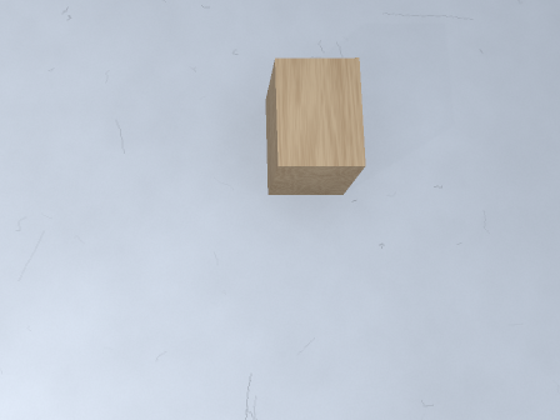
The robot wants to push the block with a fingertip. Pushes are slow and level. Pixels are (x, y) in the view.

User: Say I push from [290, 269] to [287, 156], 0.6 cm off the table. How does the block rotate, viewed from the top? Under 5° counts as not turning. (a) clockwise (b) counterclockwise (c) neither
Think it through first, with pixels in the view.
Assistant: In the view, it goes mostly up.
The center of mass is at [311, 130]. Projected to the push's height, it's at [305, 143].
The push's line passes left of the center of mass.
Pushing up, left of the center of mass, turns it clockwise.
Answer: a
